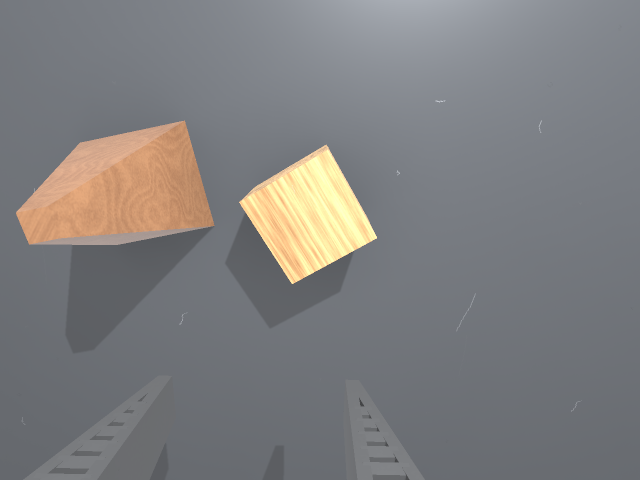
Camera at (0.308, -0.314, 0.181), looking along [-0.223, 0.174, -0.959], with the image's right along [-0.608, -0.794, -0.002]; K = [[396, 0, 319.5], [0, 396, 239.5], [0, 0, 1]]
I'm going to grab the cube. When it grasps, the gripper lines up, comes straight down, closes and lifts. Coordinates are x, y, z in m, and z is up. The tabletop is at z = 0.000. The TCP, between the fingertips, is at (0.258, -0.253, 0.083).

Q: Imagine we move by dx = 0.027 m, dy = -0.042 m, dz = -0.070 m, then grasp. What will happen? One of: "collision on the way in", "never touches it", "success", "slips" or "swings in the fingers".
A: collision on the way in

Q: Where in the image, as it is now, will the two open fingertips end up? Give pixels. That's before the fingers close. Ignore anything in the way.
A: (260, 195) and (376, 198)

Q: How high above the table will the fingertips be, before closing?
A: 0.013 m
